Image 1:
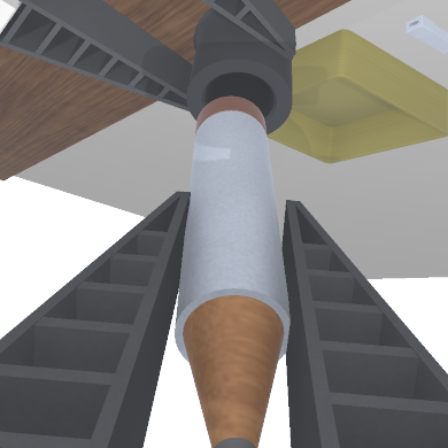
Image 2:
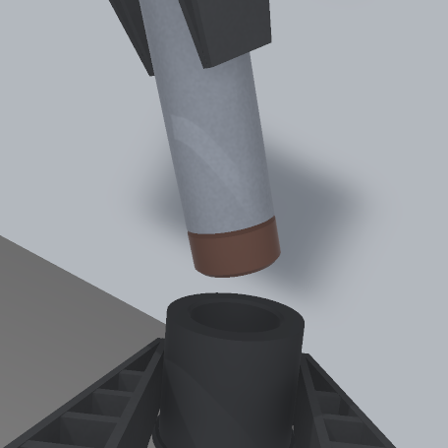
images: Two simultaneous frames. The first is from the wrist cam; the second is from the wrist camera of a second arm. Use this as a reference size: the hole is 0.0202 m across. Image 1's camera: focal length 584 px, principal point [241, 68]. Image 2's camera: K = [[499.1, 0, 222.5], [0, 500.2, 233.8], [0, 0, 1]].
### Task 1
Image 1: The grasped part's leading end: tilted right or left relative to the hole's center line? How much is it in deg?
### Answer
left, 3.3 degrees
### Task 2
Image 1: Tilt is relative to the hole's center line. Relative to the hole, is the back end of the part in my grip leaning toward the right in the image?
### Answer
Yes
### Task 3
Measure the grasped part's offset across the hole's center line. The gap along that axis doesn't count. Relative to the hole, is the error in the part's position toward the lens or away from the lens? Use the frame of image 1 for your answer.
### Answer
Toward the lens
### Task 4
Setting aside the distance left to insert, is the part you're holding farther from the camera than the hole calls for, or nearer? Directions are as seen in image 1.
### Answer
Nearer
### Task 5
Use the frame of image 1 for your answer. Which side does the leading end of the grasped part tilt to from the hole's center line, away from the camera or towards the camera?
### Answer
away
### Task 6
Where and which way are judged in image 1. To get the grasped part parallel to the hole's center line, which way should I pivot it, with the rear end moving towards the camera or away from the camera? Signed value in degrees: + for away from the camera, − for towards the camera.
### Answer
15.7
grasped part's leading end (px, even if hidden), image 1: [230, 125]
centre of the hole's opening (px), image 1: [239, 101]
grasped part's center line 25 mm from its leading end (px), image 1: [231, 176]
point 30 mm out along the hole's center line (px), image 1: [231, 180]
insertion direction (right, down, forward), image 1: [0.06, -0.61, 0.79]
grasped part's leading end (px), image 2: [238, 262]
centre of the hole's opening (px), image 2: [235, 313]
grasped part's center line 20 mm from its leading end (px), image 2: [221, 170]
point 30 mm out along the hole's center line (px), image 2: [248, 178]
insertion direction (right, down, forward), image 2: [-0.08, 0.98, 0.18]
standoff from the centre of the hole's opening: 12.3 mm
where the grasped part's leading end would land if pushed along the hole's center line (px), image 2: [233, 317]
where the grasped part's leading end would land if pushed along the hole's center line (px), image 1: [234, 96]
